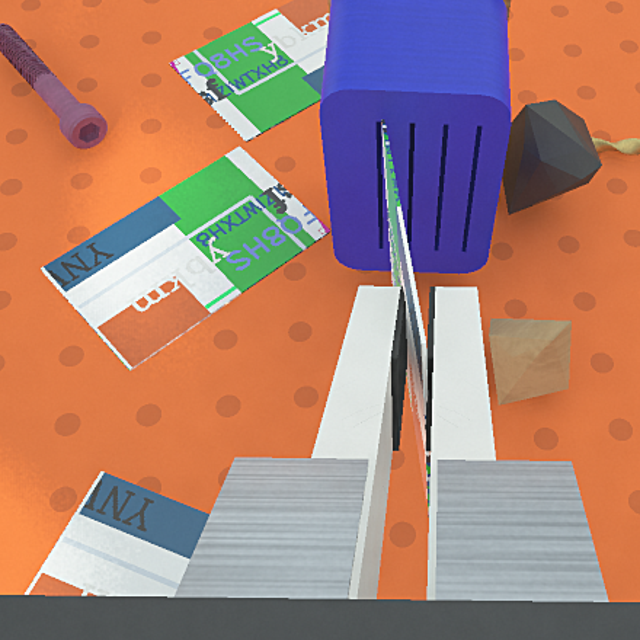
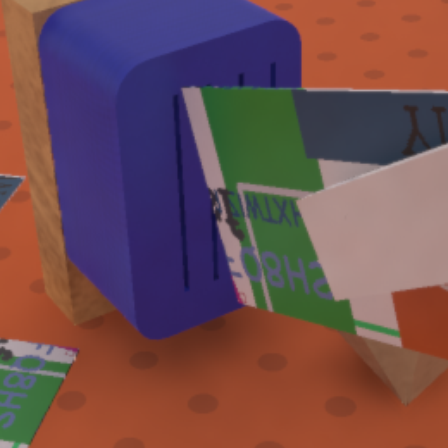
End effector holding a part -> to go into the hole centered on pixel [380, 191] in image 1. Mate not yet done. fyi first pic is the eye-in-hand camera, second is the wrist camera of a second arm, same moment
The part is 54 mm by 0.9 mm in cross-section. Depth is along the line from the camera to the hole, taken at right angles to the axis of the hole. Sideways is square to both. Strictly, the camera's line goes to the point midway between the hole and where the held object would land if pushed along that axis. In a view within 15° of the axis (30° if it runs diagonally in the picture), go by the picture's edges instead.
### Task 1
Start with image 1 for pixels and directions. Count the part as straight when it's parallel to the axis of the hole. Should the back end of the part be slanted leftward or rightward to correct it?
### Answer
It should be slanted leftward.
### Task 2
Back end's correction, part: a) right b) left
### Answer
b
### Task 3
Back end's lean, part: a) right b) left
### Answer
a
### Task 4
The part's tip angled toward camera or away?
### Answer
away
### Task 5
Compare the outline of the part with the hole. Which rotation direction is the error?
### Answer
Counterclockwise
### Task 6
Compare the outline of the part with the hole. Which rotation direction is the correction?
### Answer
Clockwise
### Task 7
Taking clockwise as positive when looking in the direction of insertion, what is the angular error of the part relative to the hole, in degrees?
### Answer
-3°
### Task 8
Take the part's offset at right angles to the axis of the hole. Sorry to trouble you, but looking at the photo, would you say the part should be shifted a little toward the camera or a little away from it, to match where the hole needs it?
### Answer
away
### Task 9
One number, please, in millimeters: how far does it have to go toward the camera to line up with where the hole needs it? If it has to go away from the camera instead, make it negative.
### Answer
-3.8 mm
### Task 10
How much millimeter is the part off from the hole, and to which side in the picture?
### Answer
2.7 mm to the right
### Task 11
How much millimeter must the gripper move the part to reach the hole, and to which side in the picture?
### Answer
2.7 mm to the left
